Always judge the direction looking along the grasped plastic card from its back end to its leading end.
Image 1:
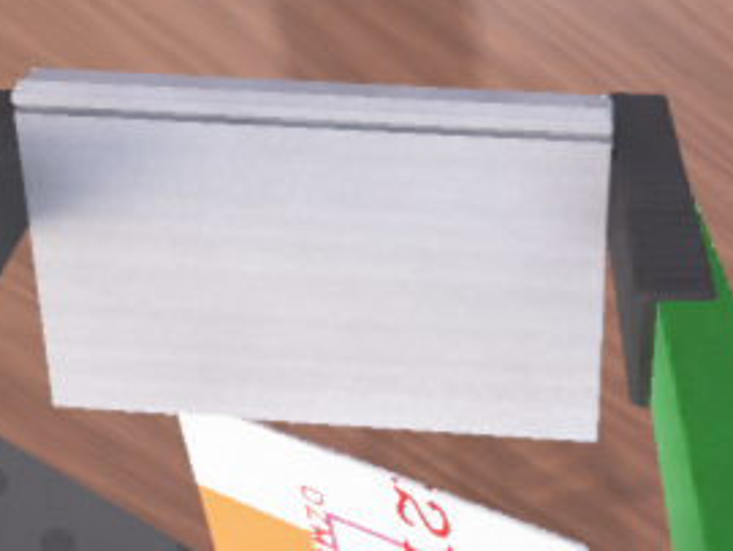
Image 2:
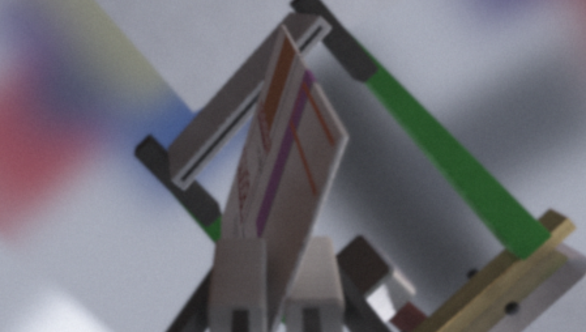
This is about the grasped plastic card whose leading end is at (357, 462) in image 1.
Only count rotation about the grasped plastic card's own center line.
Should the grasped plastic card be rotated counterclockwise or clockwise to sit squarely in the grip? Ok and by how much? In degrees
Counterclockwise, 19°
